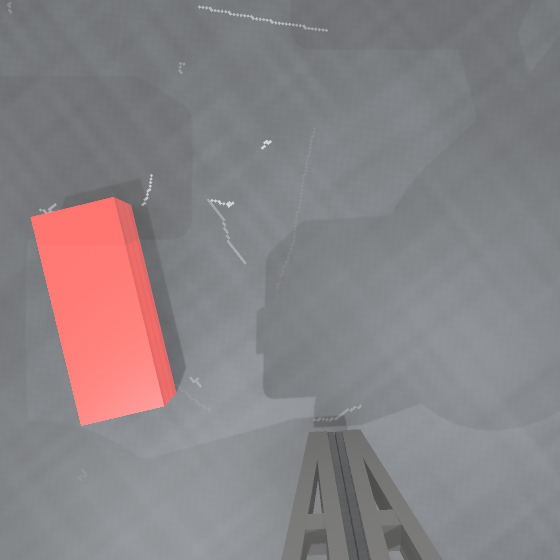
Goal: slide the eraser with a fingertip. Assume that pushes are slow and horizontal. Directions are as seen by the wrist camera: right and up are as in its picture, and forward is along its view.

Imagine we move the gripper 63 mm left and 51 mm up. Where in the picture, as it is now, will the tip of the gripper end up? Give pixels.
[88, 239]

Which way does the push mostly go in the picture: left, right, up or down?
left

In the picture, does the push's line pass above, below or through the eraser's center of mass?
Above it

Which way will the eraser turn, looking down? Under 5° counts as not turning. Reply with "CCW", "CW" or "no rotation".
CCW

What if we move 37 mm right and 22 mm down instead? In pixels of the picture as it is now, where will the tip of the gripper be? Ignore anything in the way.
[478, 525]

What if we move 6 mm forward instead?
[331, 430]
